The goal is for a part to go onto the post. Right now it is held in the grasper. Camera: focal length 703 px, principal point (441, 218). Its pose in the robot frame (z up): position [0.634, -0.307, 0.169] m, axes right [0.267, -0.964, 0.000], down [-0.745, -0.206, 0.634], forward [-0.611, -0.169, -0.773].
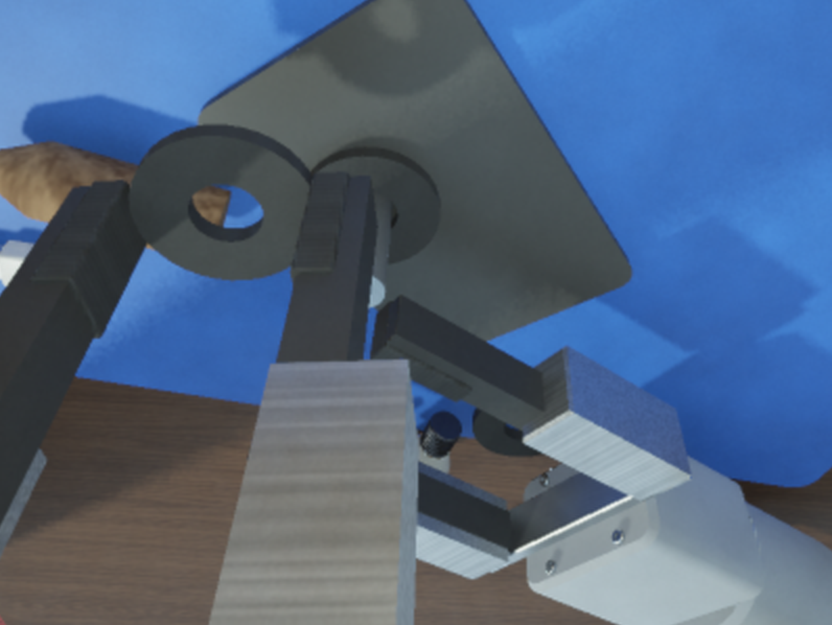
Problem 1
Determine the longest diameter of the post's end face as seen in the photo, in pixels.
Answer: 50 px

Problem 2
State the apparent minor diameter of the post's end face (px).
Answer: 35 px

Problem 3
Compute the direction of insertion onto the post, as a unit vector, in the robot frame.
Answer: [0.00, 0.00, -1.00]

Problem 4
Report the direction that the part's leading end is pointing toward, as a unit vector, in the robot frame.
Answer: [-0.02, 0.06, -1.00]

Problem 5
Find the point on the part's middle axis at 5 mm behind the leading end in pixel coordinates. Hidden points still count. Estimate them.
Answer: (226, 214)

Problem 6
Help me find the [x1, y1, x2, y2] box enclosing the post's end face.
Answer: [335, 273, 385, 308]

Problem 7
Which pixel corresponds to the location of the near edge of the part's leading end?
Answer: (240, 126)

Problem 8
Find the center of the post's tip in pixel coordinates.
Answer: (360, 291)

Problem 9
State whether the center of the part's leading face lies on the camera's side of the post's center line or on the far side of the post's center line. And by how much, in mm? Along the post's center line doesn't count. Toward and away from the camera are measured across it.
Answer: Camera's side, 22 mm

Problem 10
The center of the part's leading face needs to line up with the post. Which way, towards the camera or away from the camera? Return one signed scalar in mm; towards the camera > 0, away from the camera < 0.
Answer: -22

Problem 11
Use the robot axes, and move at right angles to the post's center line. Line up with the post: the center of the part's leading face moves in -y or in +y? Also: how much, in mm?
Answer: -y, 36 mm

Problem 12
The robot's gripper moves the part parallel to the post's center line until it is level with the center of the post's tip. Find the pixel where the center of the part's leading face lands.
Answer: (231, 197)

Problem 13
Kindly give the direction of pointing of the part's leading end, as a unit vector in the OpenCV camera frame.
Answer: [-0.06, -0.63, 0.77]

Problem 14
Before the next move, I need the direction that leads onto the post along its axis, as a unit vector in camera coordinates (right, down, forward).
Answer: [0.00, -0.63, 0.77]

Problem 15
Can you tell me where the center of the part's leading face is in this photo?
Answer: (229, 200)

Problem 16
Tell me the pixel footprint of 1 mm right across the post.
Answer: 3.7
